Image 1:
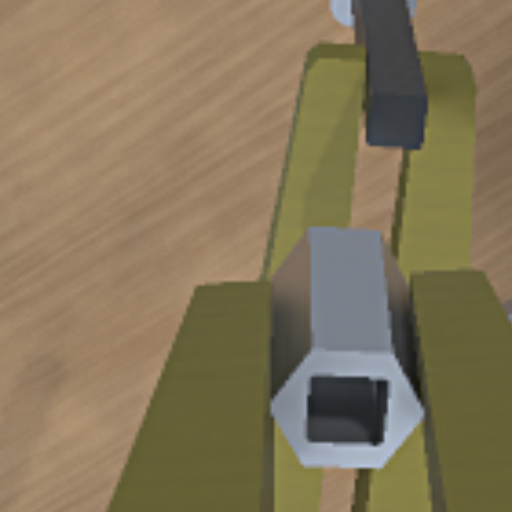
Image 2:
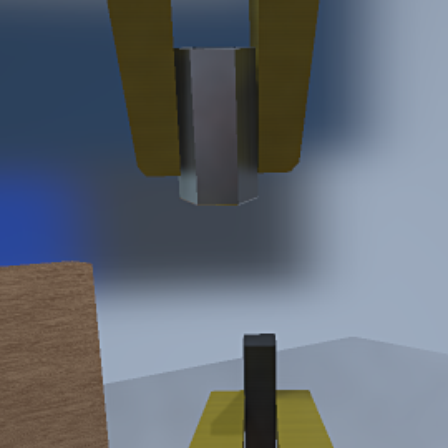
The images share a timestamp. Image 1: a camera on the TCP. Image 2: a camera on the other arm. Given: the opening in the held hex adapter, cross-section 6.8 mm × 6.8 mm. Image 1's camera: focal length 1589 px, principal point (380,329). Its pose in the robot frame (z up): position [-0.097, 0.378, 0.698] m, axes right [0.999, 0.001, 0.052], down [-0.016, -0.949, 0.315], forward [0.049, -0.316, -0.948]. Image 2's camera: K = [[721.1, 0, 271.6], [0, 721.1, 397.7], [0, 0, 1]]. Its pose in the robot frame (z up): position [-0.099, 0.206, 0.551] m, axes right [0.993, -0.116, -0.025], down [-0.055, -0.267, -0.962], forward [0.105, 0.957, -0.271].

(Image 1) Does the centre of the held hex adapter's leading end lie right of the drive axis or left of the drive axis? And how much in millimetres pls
7.7 mm left
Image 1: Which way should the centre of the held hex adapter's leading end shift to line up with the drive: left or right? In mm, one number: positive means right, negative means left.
7.7
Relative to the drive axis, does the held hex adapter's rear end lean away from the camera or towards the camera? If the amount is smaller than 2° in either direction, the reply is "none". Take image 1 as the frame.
none
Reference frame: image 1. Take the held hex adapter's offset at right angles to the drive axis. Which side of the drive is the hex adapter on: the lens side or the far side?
the far side
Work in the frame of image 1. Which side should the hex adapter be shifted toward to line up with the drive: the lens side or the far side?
the lens side
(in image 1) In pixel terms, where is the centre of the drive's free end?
(397,121)
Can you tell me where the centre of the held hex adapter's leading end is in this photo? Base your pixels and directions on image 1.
(339,280)
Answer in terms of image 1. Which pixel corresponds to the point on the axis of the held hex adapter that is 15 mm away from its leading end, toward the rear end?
(344,360)
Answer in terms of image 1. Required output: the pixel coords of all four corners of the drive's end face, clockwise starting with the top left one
(372,92), (429,97), (422,150), (366,145)
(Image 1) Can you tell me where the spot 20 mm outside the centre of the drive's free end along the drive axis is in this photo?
(409,195)
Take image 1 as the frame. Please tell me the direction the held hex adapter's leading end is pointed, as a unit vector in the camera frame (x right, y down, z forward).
[-0.05, -0.50, 0.87]
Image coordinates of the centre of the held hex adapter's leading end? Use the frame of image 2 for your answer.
(219,198)
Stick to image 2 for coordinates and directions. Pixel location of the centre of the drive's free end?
(259,339)
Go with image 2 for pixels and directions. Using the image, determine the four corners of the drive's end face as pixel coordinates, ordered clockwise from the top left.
(243,334), (275,333), (276,345), (243,346)
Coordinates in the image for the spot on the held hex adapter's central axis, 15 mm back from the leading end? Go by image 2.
(215,104)
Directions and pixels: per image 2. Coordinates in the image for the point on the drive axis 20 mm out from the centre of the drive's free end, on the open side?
(258,238)
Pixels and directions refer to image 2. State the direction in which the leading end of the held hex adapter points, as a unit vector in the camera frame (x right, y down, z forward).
[0.00, 0.89, 0.46]
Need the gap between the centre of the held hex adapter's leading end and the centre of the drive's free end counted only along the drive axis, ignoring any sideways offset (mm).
28.2
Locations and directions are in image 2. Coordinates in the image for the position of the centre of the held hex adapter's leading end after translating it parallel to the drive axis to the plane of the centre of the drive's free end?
(224,351)
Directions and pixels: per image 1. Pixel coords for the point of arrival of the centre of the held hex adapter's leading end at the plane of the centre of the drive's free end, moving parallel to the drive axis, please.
(332,166)
